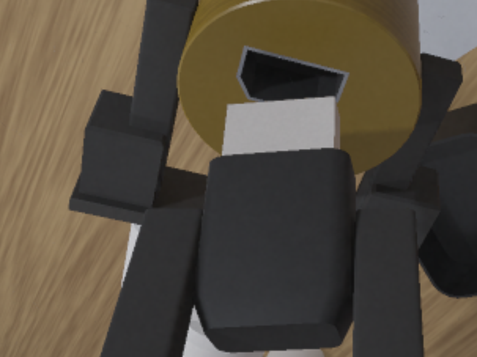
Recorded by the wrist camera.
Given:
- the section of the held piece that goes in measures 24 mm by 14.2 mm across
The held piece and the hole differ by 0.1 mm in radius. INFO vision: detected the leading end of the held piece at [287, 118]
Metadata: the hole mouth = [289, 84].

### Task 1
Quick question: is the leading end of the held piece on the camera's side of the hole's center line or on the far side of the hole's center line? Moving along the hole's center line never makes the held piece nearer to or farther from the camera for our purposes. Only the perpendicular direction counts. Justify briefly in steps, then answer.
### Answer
Leading end at [287, 118], hole at [289, 84]
Gap along the axis ≈ 17.1 mm
Pushed straight in, it lands at [294, 71]
Its miss has a component of 13.5 px towards the camera
Scale that way ≈ 3.12 px/mm
Offset = 13.5 / 3.12 = 4.3 mm
=> camera's side

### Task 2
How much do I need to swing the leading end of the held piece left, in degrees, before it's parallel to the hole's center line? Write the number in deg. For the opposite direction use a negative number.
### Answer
-4

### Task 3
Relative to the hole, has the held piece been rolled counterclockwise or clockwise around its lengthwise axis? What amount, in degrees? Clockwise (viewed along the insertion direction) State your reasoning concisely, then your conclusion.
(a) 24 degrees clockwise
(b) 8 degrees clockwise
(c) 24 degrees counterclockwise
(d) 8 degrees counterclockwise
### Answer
Across its leading end, its midline runs from [235, 122] to [339, 114]
Matched to the hole, that would run from [234, 109] to [338, 126]
So it's rolled about 24° counterclockwise
=> c

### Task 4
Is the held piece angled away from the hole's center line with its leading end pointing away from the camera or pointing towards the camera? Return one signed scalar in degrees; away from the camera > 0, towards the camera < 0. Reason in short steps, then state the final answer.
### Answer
Leading end at [287, 118]
50 mm back along its center line: [274, 331]
If it were straight, that would be at [259, 304]
The difference has a component of 31.1 px away from the camera
At about 3.01 px/mm, that's 31.1 / 3.01 = 10.3 mm
Its back end leans asin(10.3 / 50) = 12° that way, so its leading end points towards the camera
=> -12

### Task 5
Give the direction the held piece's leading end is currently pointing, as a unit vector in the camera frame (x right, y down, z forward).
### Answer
[-0.01, -0.82, 0.57]
